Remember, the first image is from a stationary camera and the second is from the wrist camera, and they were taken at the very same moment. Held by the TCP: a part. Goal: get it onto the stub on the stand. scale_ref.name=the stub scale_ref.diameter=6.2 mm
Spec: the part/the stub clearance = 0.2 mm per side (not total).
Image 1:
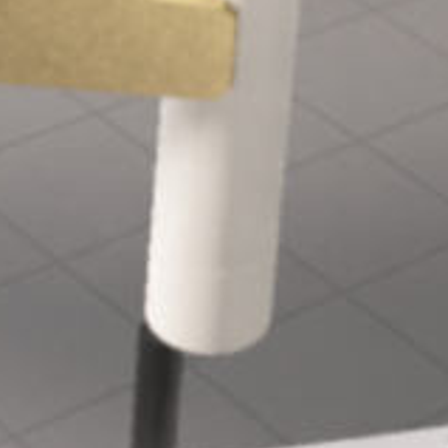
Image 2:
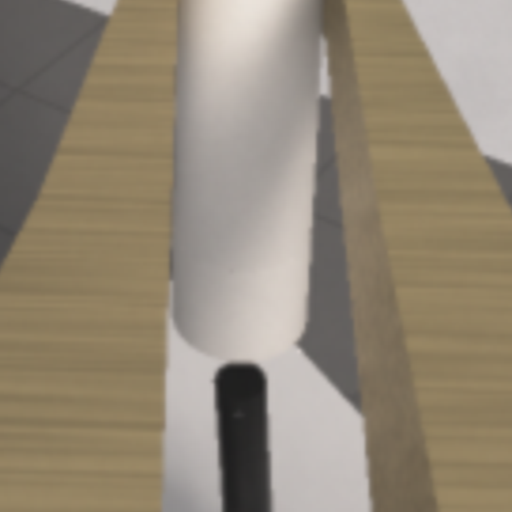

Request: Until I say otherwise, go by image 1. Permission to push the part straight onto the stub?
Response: Not yet. Tilt the part's back end 4.6 degrees away from the viewer, pivoting on its bottom. Shift the part 6.0 mm to the left and 1.6 mm away from the viewer. Then push it straight on.
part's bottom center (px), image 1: (208, 314)
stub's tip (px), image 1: (161, 330)
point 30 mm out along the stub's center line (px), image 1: (175, 134)
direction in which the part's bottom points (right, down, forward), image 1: [-0.08, 0.88, 0.47]
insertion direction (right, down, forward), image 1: [-0.08, 0.91, 0.40]
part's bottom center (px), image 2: (238, 314)
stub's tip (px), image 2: (239, 380)
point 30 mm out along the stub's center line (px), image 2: (227, 173)
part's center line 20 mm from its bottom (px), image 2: (244, 177)
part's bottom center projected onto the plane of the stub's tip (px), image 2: (240, 341)
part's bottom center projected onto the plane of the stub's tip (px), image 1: (206, 341)
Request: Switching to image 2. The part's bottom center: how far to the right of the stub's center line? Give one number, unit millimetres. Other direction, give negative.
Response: +0.3
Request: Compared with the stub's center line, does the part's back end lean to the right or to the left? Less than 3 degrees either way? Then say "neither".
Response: right
